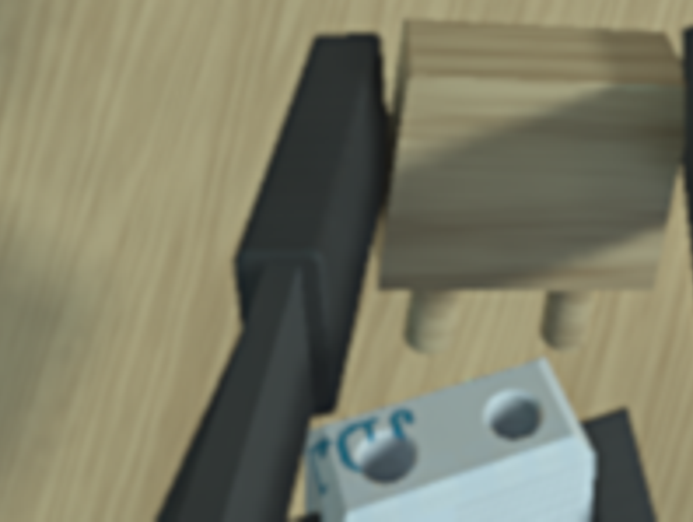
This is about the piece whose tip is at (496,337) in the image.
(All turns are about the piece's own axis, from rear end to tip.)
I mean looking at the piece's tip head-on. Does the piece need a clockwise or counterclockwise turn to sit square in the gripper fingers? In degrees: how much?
counterclockwise, 10.8 deg
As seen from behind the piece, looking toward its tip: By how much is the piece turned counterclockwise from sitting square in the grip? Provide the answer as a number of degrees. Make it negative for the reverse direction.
10.8
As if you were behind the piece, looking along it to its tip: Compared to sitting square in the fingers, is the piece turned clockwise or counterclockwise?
counterclockwise
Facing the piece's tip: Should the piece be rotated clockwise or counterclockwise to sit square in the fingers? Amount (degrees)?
counterclockwise, 10.8 deg
